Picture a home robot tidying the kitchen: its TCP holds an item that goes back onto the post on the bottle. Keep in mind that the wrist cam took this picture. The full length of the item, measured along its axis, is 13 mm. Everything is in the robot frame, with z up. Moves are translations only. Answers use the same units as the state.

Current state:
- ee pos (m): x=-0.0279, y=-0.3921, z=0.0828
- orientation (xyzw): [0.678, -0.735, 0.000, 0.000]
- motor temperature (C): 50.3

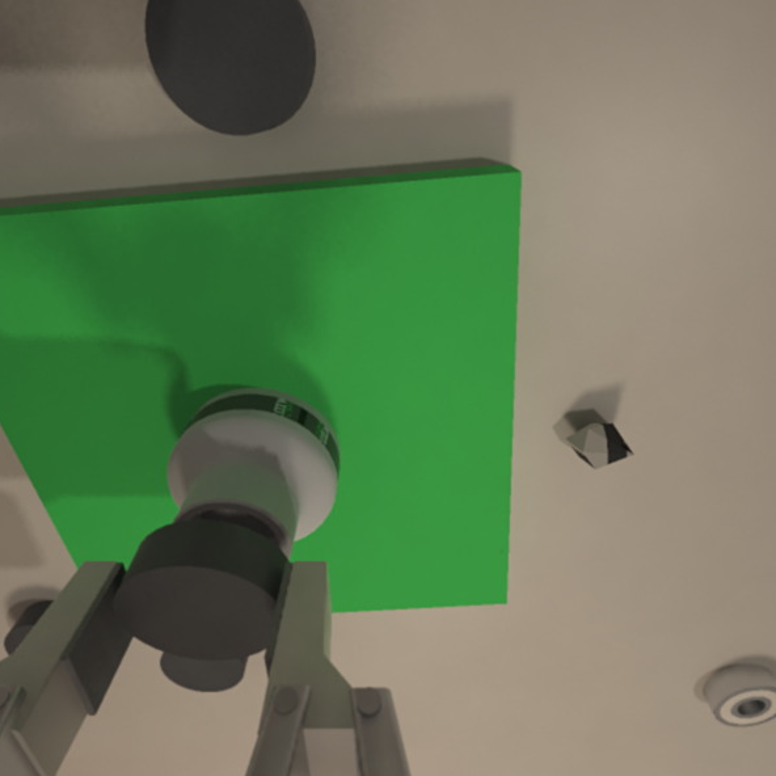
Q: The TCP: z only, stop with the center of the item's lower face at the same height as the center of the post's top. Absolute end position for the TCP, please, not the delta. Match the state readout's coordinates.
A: x=-0.0279, y=-0.3921, z=0.0732
